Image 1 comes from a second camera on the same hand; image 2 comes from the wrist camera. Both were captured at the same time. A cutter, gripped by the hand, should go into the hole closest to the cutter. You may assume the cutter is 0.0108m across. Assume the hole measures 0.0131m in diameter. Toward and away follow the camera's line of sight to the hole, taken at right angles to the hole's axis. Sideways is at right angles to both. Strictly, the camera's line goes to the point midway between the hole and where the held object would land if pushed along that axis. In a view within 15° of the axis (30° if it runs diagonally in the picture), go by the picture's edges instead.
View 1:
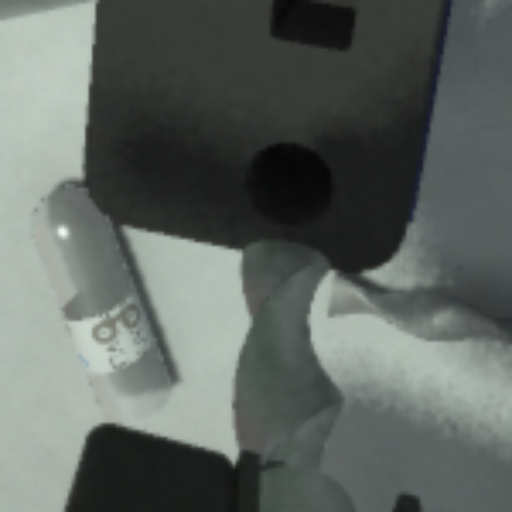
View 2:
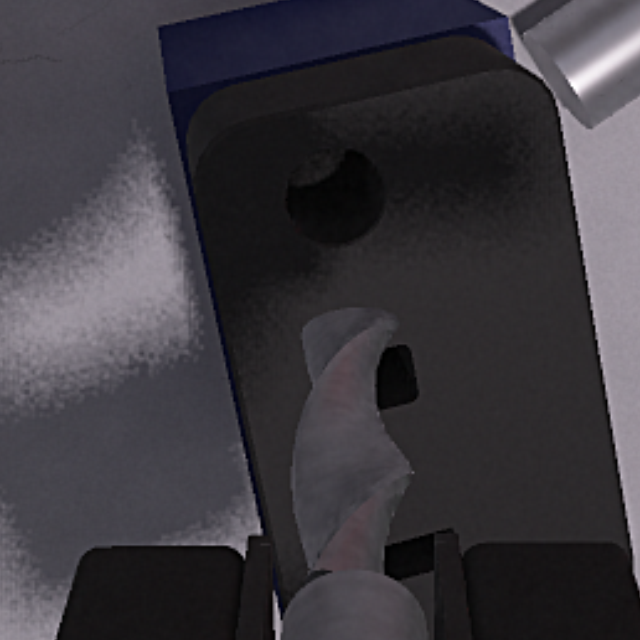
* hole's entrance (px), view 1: [289, 185]
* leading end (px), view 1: [286, 259]
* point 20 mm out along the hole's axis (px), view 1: [262, 252]
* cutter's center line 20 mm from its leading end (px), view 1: [287, 350]
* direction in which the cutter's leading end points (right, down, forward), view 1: [0.00, -0.22, 0.98]
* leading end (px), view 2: [350, 328]
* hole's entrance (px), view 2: [335, 197]
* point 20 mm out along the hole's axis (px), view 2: [363, 248]
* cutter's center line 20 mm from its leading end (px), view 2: [351, 433]
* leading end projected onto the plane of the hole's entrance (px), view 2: [312, 240]
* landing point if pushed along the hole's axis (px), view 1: [321, 160]

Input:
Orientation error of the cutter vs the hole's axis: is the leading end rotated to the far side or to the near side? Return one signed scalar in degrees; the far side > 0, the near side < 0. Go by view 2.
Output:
-1.1

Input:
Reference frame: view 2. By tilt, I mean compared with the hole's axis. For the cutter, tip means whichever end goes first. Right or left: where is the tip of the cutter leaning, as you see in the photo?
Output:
right

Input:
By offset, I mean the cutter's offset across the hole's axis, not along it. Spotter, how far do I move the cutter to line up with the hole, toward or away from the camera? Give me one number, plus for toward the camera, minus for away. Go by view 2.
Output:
+3.9 mm

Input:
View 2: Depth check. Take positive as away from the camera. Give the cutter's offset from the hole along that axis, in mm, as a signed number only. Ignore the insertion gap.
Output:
+3.9

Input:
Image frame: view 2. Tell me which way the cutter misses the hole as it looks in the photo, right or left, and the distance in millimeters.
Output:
Left, 5.2 millimeters

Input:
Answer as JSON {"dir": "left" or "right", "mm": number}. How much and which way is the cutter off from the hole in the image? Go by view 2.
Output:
{"dir": "left", "mm": 5.2}
